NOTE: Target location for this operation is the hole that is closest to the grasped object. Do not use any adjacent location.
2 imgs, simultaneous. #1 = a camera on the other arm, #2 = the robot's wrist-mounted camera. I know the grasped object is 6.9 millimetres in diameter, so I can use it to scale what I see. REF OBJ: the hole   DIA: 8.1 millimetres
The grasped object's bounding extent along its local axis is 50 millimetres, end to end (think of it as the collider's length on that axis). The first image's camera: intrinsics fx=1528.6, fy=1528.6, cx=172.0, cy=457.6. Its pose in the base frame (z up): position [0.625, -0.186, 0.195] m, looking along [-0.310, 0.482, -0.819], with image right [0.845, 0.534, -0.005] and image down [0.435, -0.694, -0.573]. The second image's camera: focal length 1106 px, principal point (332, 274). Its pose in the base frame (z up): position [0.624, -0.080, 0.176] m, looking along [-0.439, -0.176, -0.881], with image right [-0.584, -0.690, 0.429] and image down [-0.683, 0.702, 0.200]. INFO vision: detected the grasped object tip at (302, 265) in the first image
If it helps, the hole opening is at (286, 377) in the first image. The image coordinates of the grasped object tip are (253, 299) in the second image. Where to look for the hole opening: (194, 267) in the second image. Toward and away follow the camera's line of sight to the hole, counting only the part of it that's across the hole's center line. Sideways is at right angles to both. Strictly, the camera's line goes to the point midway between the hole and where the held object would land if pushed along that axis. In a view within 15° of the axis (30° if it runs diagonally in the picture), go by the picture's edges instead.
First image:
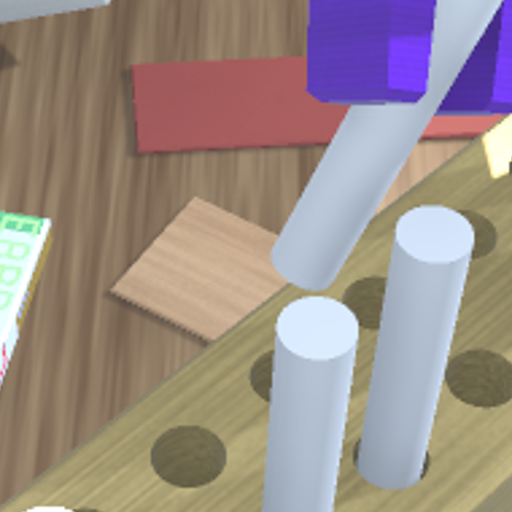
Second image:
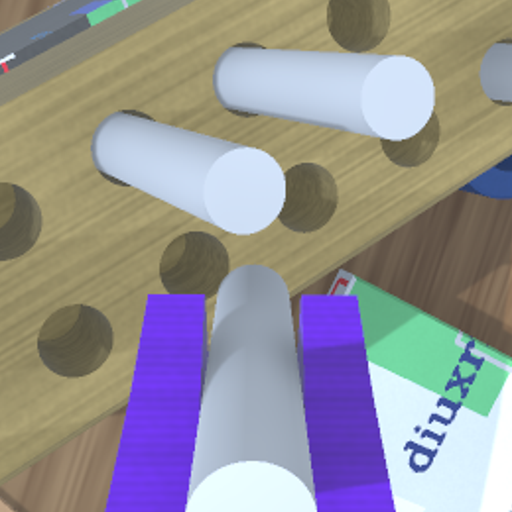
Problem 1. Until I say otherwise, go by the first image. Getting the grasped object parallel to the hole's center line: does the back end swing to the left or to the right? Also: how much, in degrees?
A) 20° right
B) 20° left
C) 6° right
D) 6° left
B

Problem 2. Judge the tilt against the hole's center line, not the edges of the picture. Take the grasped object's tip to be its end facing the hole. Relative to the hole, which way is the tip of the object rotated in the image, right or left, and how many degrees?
Left, 20 degrees

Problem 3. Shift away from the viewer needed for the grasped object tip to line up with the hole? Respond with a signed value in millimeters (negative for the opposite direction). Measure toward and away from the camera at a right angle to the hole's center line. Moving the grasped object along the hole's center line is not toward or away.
+0.4

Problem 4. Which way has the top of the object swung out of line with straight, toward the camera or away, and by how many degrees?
Away from the camera, 9°

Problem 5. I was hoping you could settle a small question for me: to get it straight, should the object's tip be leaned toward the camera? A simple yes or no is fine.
No
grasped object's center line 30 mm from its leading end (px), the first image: (444, 18)
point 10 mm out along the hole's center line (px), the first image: (291, 318)
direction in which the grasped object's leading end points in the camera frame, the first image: [-0.35, 0.62, 0.71]
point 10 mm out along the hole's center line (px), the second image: (226, 286)
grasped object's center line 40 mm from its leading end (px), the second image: (252, 453)
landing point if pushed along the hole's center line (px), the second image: (191, 262)
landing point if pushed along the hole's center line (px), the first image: (291, 380)

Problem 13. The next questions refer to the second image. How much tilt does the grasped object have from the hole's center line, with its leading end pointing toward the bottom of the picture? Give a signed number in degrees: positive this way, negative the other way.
-12

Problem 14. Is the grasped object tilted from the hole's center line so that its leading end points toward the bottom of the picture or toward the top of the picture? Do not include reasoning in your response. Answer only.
up
